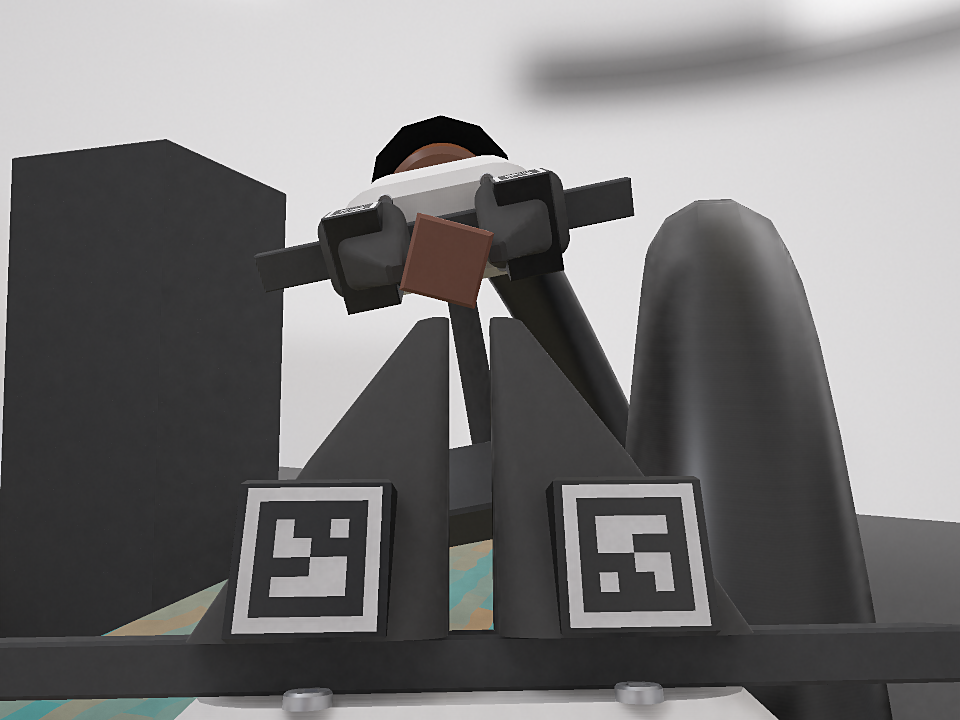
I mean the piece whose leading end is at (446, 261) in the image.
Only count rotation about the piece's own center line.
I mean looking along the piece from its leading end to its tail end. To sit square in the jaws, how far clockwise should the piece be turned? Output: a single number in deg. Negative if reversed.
-26
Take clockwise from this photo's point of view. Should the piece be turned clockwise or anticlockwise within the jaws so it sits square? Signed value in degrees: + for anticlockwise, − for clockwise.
26
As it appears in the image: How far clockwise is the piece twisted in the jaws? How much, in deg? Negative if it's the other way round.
26
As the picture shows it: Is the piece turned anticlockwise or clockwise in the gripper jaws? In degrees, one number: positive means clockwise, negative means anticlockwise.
26
